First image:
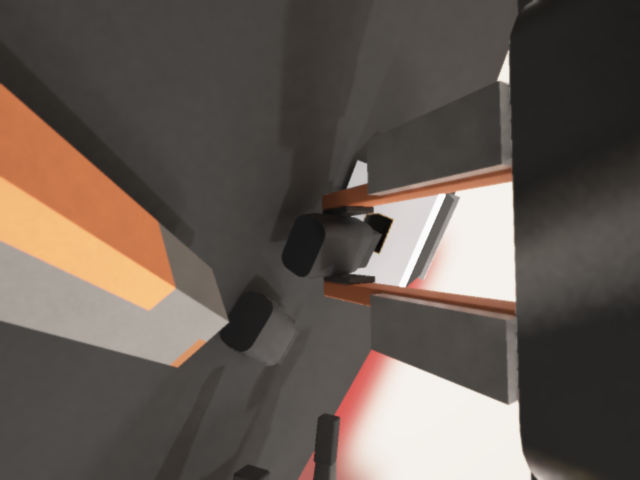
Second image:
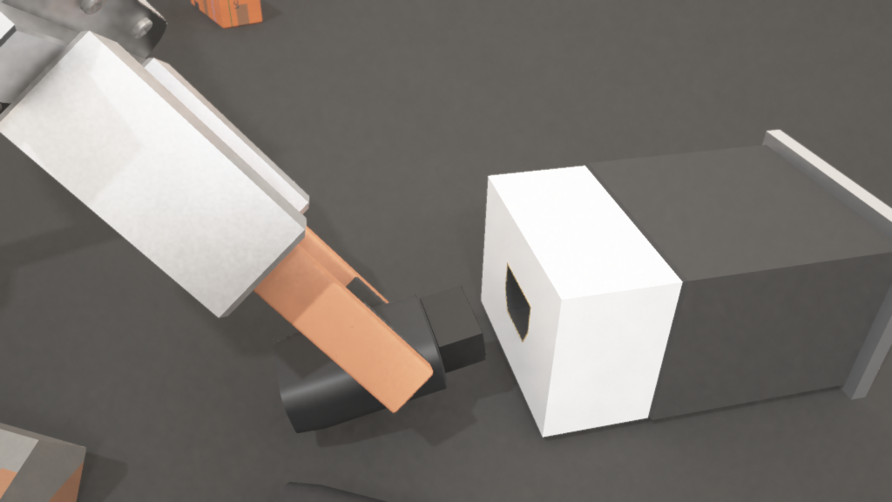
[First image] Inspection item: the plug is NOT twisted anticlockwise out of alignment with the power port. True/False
True
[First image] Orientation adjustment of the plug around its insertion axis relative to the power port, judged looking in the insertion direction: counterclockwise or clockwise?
counterclockwise
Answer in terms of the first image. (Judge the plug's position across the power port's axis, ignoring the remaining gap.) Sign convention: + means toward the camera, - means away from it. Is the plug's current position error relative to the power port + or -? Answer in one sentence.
The error is -.
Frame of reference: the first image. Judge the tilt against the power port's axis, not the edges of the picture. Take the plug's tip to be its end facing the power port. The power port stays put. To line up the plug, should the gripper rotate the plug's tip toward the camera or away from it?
Rotate the tip 10° away from the camera.
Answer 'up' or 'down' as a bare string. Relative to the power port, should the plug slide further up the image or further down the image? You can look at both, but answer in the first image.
up
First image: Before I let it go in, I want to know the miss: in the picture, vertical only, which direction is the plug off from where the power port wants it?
Down
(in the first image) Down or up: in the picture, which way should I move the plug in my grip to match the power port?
up
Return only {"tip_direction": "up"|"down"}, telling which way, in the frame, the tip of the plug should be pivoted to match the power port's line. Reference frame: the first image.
{"tip_direction": "up"}
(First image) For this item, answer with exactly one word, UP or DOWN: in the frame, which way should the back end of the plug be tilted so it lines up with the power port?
DOWN
